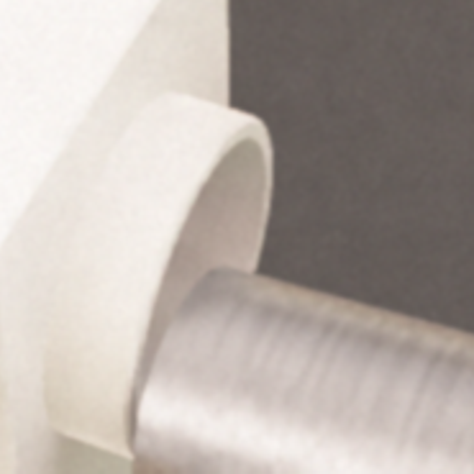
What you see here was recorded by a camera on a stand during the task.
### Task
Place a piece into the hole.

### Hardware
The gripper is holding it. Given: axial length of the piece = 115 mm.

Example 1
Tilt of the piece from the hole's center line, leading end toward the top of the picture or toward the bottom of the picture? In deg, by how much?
3° down
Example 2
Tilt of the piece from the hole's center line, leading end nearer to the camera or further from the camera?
Further
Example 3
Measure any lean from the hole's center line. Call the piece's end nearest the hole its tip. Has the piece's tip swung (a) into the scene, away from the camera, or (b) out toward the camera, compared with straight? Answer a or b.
a
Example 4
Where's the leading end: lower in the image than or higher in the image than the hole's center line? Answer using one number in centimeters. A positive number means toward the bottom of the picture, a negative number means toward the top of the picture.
0.92
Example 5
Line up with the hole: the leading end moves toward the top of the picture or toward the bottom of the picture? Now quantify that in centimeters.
0.92 cm up
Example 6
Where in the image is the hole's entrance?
(204, 289)
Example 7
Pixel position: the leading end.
(191, 394)
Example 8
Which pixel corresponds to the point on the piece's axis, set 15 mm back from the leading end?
(347, 441)
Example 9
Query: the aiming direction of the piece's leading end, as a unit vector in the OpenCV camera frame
[-0.93, -0.20, 0.32]
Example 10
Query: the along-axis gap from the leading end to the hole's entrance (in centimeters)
0.26
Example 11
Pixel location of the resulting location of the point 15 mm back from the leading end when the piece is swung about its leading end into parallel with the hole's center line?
(347, 449)
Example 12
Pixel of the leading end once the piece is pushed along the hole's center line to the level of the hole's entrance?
(165, 385)
